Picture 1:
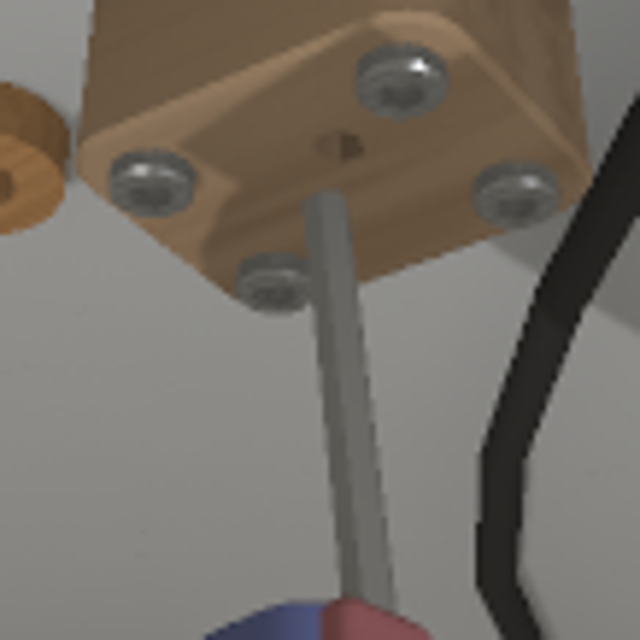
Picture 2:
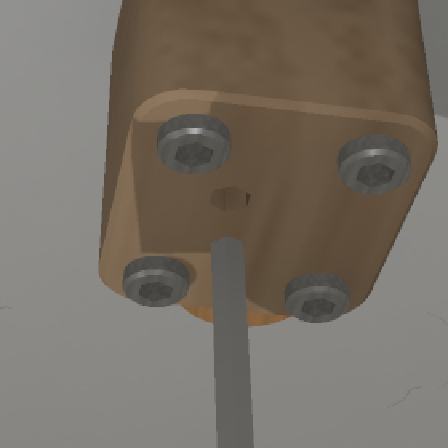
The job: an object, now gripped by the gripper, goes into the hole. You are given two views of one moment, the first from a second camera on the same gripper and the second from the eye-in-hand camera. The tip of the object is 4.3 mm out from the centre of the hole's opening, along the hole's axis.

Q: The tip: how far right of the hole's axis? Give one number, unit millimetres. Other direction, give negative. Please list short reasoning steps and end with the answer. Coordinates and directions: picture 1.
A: Tip at (324, 202), hole at (338, 146)
Gap along the axis ≈ 4.3 mm
Pushed straight in, it lands at (324, 151)
Its miss has a component of 13.6 px left
Scale that way ≈ 14.05 px/mm
Offset = 13.6 / 14.05 = 1.0 mm
=> -1.0

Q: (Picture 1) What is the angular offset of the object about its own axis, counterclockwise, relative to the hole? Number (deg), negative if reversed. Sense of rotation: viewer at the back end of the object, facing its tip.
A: 12

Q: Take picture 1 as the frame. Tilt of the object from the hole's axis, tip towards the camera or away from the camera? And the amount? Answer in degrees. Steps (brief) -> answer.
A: Tip at (324, 202)
20 mm back along its center line: (353, 463)
If it were straight, that would be at (324, 473)
The difference has a component of 8.4 px towards the camera
At about 7.74 px/mm, that's 8.4 / 7.74 = 1.1 mm
Its back end leans asin(1.1 / 20) = 3° that way, so its tip points away from the camera
=> 3 degrees away

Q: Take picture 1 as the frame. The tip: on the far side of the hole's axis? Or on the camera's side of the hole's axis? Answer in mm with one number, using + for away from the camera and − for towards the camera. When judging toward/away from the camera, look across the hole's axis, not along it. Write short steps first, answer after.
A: Picture 1: tip at (324, 202), hole at (338, 146)
Picture 2: tip at (227, 246), hole at (229, 199)
Let g be the gap along the axis, d the offset away from picture 1's camera, and s the offset to the right in picture 1
s ≈ -1.0 mm
In picture 1 it looks 3.8 mm out along the axis: 0.8 g + 0.59 d = 3.8
In picture 2 it looks -0.3 mm across the axis (right is positive): 0.71 d + 0.7 s = -0.3
Solving: g = 4.3 mm, d = 0.6 mm
=> 0.6
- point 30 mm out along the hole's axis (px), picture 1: (341, 559)
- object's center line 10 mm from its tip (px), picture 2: (230, 341)
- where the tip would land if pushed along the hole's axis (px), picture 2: (226, 206)

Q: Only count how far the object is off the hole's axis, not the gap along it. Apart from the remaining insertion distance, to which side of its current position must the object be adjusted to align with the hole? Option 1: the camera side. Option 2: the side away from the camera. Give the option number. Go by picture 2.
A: 1

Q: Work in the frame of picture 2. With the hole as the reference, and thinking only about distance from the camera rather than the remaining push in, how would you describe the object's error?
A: Further from the camera than the target

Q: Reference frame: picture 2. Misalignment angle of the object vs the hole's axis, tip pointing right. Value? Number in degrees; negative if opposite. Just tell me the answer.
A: -1
